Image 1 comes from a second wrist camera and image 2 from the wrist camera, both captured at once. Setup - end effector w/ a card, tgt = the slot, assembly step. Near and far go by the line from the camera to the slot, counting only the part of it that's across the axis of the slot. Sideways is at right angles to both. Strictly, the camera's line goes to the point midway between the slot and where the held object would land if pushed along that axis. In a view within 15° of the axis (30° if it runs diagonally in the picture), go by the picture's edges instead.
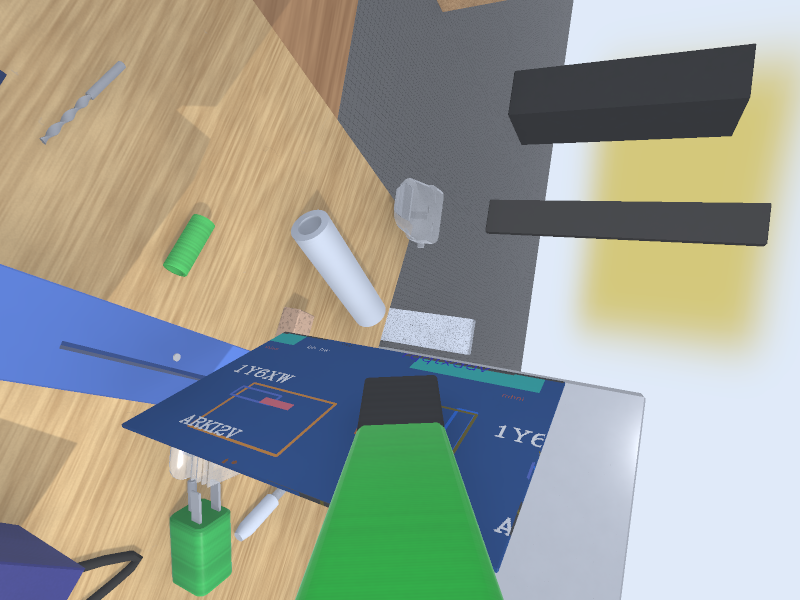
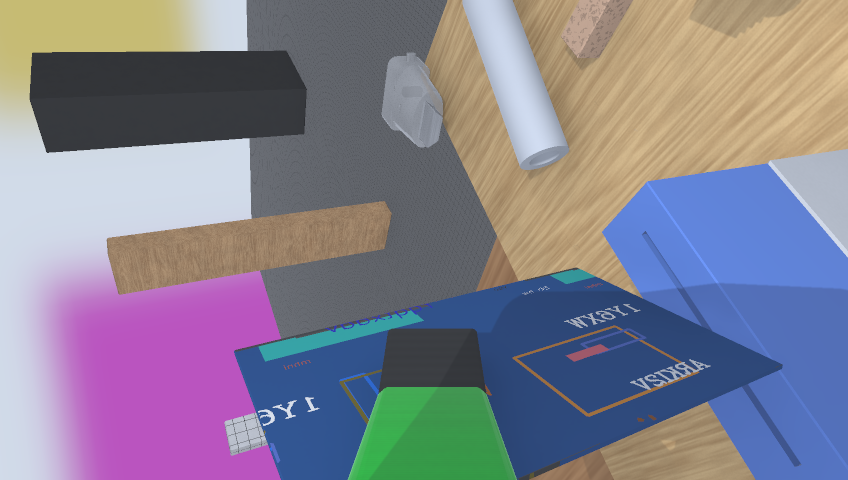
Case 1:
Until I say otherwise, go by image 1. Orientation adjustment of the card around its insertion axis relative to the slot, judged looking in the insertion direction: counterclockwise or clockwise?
clockwise
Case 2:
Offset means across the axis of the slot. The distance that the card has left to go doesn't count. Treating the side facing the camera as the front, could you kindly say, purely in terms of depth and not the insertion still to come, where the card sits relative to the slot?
Behind it
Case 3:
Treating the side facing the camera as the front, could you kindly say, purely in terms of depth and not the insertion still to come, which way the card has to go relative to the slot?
Toward the front
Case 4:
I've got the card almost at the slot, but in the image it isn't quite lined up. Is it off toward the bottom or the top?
top
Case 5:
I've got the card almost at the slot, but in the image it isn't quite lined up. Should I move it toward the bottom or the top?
bottom
